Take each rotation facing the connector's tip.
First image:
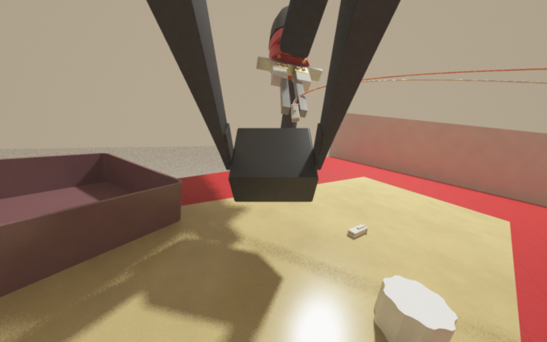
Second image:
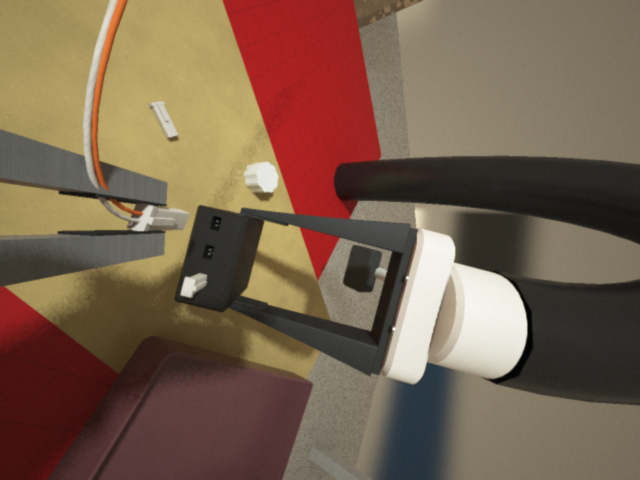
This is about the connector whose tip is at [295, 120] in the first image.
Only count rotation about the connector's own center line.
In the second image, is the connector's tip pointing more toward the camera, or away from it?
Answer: away

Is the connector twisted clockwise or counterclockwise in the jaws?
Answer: counterclockwise

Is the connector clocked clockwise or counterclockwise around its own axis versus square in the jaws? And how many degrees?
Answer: counterclockwise, 19°

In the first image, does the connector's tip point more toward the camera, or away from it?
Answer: toward
